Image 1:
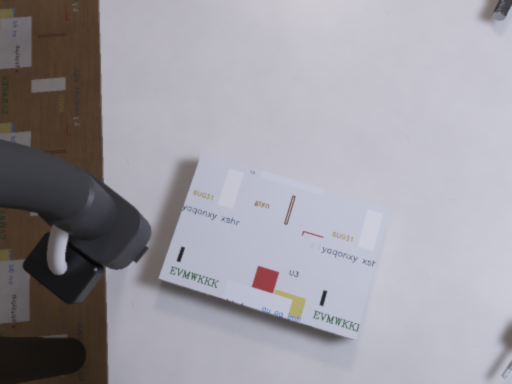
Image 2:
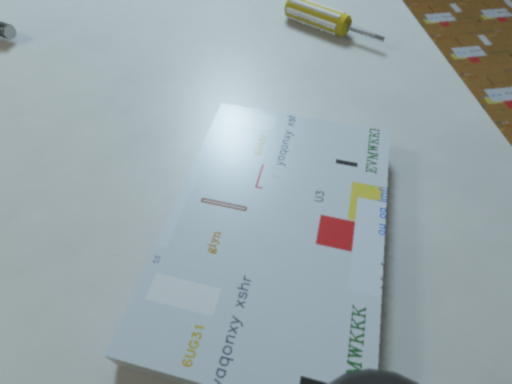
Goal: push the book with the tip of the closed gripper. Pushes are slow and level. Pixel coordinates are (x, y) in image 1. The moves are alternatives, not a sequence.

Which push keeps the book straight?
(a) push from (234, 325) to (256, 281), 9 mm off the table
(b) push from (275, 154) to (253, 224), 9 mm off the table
(a)
